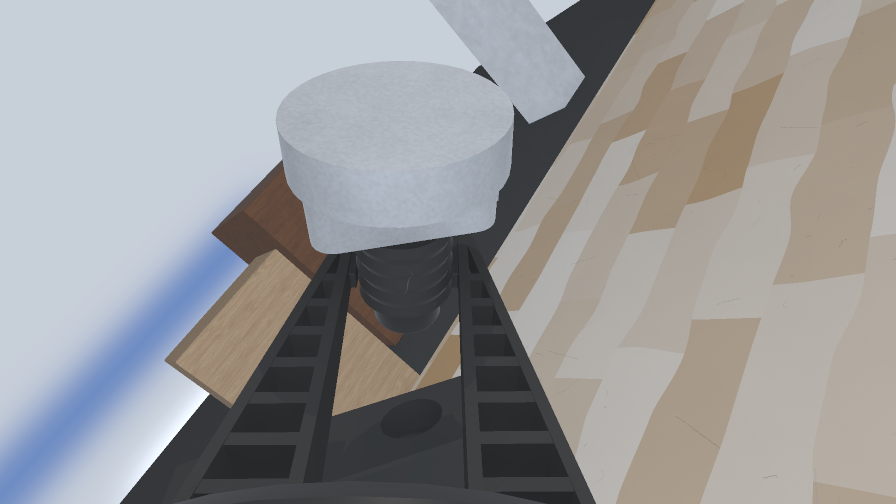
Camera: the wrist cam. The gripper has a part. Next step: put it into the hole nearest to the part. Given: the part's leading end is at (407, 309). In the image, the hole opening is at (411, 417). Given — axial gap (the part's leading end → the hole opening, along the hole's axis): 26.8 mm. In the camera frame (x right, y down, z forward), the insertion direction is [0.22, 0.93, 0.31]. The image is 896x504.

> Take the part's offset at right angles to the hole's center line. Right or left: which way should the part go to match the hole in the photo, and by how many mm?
Left, 6 mm
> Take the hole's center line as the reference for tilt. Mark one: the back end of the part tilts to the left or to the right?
right
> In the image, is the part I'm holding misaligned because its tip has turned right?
No
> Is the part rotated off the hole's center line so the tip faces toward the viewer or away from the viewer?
away
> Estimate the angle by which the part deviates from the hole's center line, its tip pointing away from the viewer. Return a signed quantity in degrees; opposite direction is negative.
25
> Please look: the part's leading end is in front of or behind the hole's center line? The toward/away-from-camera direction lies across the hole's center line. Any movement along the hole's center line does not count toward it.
behind
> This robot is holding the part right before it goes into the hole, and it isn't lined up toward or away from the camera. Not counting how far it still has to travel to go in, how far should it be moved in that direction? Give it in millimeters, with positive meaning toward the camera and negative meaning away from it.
+1 mm
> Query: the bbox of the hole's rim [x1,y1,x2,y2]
[380, 398, 442, 438]
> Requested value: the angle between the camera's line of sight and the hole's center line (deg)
57°
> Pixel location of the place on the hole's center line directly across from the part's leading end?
(382, 318)
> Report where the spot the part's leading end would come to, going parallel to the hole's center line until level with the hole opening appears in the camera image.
(434, 408)
